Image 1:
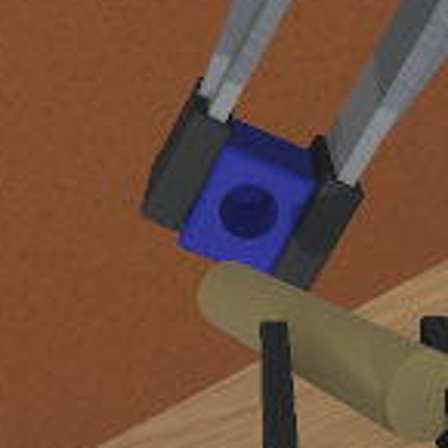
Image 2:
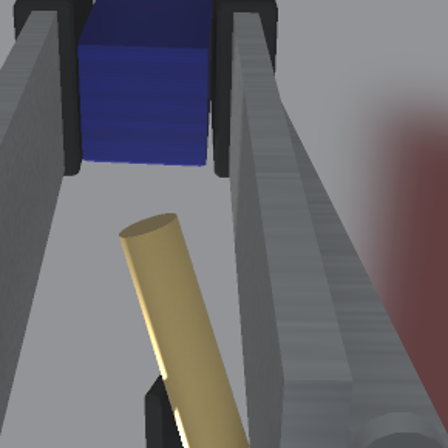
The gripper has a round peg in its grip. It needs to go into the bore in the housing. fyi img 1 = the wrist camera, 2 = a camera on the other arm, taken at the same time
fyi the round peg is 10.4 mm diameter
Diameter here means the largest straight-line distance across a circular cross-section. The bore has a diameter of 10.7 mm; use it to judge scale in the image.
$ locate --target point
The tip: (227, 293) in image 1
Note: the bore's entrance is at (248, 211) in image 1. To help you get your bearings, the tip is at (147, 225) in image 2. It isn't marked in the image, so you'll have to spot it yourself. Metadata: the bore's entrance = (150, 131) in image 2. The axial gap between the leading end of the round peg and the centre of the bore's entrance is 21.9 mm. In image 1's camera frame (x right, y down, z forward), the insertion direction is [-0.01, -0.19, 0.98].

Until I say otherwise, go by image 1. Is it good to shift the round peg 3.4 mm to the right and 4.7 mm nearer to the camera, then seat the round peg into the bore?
No. Swing the round peg's rear end 27° to the left and 13° further from the camera, pivoting on its tip. Then make that move, and push it straight in.

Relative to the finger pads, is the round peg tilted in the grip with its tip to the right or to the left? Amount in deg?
27° left

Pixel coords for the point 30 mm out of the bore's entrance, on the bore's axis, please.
(250, 290)

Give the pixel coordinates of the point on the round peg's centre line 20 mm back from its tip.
(291, 326)

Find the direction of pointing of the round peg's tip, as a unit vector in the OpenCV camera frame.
[-0.46, 0.03, 0.88]

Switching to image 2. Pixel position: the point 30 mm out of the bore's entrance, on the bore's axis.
(152, 288)

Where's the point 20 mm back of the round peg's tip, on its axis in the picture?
(184, 341)

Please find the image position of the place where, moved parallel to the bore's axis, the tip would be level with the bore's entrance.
(146, 112)

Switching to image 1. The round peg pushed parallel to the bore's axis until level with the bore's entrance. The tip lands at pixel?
(229, 235)
